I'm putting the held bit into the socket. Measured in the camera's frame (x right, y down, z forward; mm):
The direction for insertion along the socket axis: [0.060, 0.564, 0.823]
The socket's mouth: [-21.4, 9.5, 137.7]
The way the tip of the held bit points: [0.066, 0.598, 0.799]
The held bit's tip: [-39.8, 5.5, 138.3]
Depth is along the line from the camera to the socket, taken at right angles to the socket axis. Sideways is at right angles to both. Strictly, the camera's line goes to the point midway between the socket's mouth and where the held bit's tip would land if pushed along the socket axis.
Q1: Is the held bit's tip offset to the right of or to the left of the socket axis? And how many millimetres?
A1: Left, 14.5 mm
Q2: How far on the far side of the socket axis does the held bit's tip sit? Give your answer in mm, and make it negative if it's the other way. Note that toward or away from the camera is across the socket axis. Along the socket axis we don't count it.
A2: 11.7
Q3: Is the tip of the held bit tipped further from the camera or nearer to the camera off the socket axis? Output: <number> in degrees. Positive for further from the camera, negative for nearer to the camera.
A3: -2
